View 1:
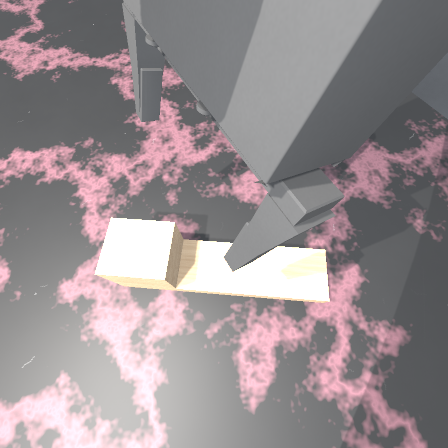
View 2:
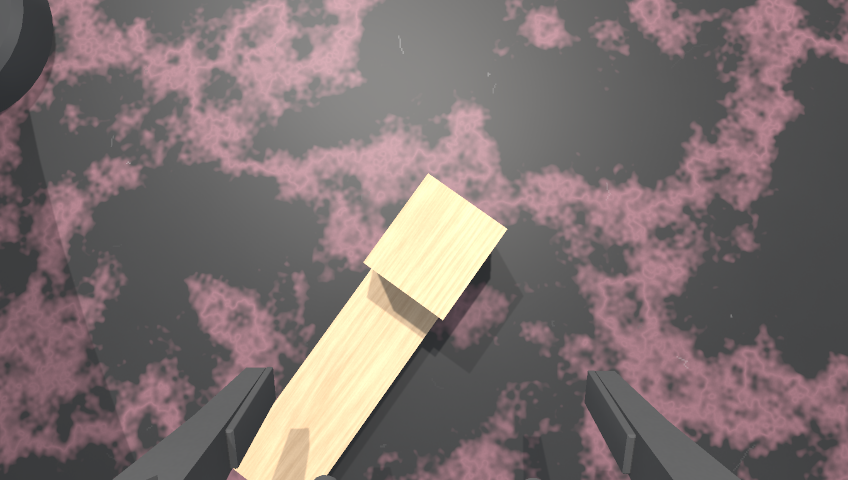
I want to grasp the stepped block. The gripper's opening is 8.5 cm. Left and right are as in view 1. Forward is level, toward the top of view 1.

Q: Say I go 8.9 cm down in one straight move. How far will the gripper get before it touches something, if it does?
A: About 7.7 cm
